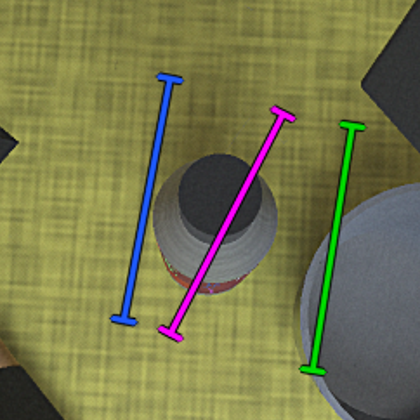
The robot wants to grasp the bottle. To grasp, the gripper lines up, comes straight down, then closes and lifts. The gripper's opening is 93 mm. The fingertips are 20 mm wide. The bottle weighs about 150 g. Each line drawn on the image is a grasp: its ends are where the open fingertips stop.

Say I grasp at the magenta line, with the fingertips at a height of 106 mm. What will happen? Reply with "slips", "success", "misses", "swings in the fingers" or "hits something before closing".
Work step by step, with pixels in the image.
Open fingertips: (170, 333) and (283, 114)
Way in: clear.
The fingers overlap it by 24 mm from their tips.
Width at the pads: 30 mm
Once gripped, the pads press on it about 30° from head-on.
Weight: about 150 g
Center of mass: (211, 233), 5 mm horizontally from the middle of where it's gripped
The pads can hold that.
Answer: success
